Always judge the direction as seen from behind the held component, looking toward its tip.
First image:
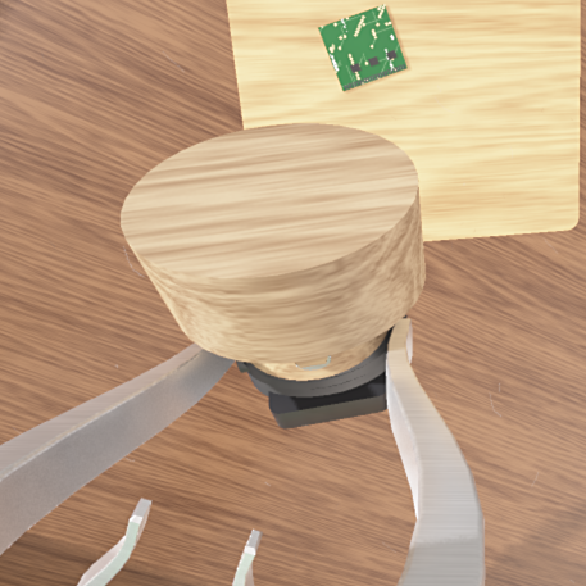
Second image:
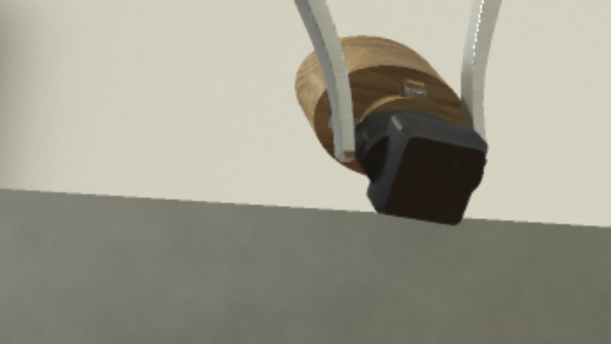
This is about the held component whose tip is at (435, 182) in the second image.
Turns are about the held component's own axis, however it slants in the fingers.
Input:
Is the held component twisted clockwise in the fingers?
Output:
No
